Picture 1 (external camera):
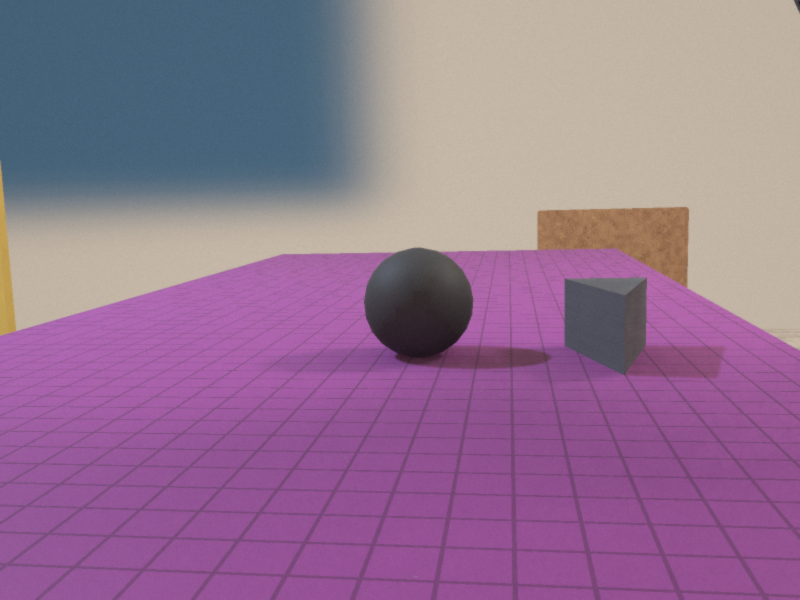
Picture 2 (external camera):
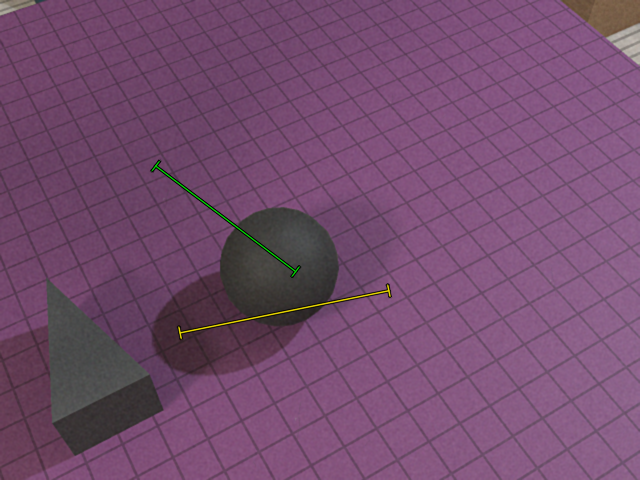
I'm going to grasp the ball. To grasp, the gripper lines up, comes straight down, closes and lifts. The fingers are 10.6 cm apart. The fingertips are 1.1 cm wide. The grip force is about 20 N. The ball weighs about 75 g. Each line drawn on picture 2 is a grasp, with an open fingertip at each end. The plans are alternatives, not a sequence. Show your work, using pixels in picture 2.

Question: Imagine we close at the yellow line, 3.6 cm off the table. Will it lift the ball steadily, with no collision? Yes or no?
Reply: Open fingertips: (180, 332) and (388, 290)
Way in: clear.
The fingers overlap it by 1.3 cm from their tips.
They only catch its edge, so the first finger pushes it aside.
Answer: No

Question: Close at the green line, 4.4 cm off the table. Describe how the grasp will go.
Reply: Open fingertips: (155, 166) and (295, 271)
Way in: a finger hits the ball at (299, 252).
Answer: A finger hits the ball on the way in.
